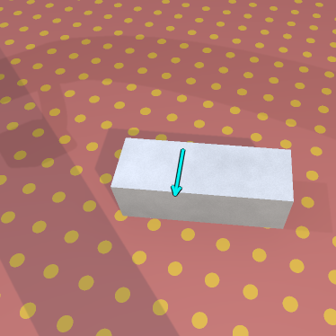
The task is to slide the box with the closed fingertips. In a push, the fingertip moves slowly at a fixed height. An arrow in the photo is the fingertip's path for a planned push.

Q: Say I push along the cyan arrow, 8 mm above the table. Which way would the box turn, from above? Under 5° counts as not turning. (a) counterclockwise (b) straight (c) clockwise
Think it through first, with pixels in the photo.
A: The push goes from [183, 150] to [175, 194].
In the photo, it goes mostly down.
The center of mass is at [204, 183]. Projected to the push's height, it's at [205, 192].
The push's line passes left of the center of mass.
Pushing down, left of the center of mass, turns it counterclockwise.
Answer: a
